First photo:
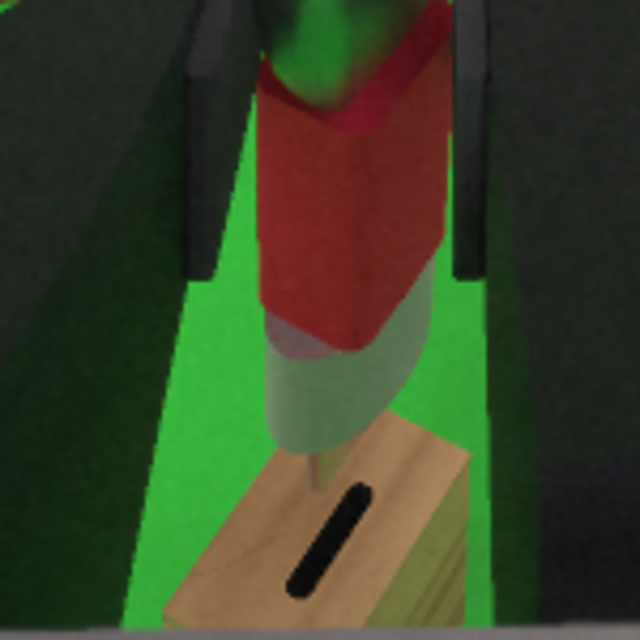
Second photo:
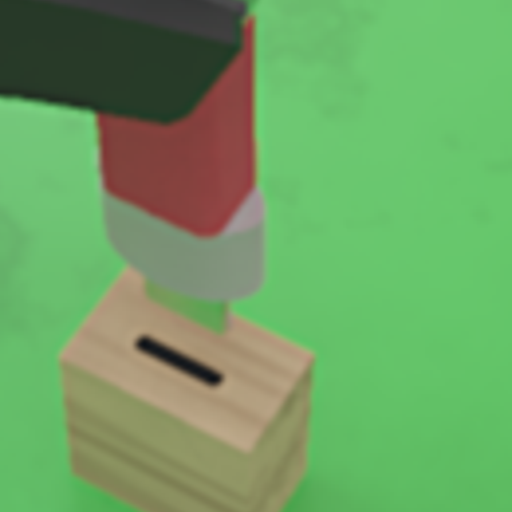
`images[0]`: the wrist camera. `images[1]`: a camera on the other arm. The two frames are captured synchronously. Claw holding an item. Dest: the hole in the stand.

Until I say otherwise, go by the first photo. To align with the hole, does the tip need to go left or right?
left
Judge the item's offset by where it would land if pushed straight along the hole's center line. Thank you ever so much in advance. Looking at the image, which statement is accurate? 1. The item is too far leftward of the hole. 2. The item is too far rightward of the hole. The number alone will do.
2
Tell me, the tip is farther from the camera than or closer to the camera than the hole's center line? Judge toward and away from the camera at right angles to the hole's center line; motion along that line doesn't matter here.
farther
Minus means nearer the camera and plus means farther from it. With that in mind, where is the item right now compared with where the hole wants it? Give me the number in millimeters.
+1 mm
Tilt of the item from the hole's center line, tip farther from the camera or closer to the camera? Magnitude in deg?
1.7° farther
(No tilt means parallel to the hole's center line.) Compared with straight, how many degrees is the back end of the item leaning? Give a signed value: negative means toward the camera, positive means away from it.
-1.7°
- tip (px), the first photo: (348, 441)
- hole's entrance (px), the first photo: (330, 540)
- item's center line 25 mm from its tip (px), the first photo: (353, 257)
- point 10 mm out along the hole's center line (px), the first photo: (329, 471)
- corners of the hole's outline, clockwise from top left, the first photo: (354, 478), (378, 491), (305, 604), (280, 590)
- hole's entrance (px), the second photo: (178, 361)
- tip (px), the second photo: (188, 312)
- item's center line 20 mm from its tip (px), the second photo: (181, 206)
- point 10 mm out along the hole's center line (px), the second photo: (177, 312)
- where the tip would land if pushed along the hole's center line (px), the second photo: (188, 372)
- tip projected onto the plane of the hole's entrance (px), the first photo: (349, 526)
